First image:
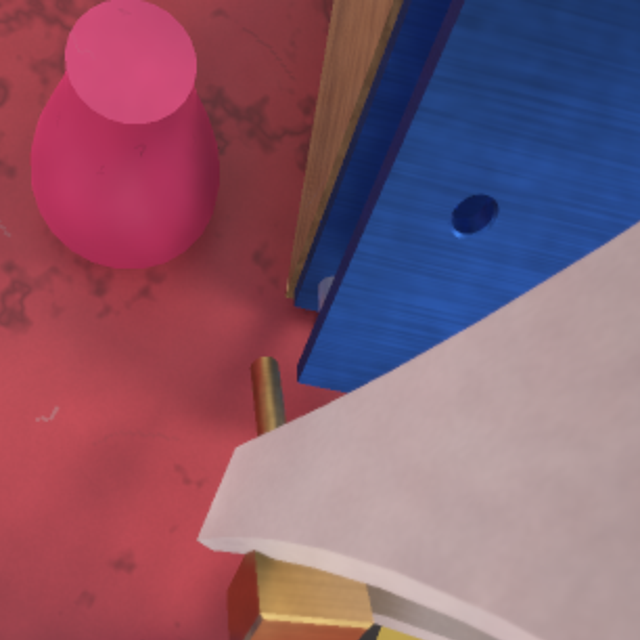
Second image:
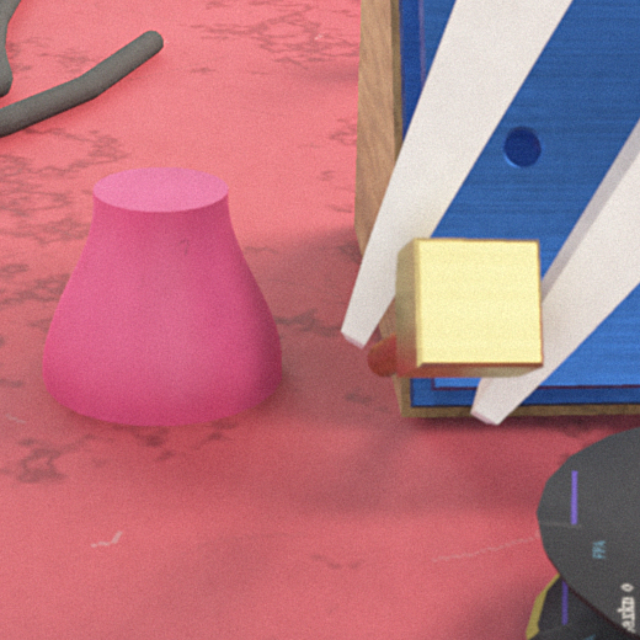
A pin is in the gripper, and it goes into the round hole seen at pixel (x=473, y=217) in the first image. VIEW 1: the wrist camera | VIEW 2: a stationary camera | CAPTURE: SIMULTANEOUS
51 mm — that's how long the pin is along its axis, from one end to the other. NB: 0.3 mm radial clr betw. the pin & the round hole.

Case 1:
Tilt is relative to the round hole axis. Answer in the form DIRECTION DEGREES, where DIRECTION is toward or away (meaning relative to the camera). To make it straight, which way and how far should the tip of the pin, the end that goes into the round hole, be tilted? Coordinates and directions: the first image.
away 3
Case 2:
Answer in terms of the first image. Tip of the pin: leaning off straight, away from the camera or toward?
Toward
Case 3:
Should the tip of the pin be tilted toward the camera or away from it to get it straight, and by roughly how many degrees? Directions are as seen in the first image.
Away from the camera, 3°
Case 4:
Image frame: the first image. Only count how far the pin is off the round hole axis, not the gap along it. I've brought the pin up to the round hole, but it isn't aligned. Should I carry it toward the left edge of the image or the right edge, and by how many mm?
The right edge, 33.0 mm
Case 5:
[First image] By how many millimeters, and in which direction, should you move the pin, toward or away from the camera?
15.7 mm toward the camera
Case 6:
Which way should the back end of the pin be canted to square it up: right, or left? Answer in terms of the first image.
It should be canted left.
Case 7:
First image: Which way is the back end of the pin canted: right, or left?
It's canted right.
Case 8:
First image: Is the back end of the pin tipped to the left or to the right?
right
